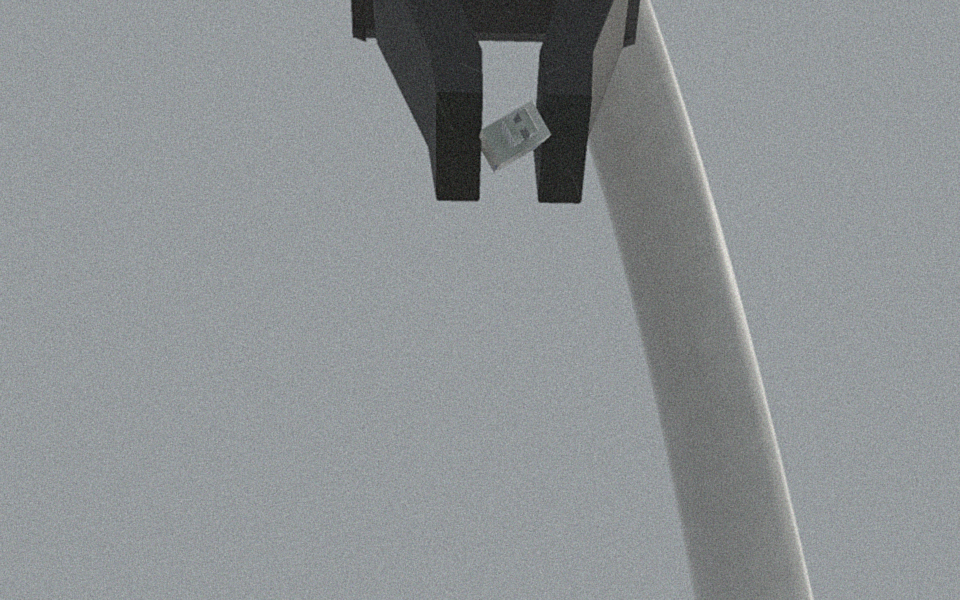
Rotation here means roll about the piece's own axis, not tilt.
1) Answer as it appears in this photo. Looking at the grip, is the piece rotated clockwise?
No
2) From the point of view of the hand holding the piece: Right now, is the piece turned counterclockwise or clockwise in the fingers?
Clockwise
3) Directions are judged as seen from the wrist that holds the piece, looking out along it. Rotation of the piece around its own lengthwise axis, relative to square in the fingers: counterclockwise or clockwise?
Clockwise
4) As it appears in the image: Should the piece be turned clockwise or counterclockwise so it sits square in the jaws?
Clockwise
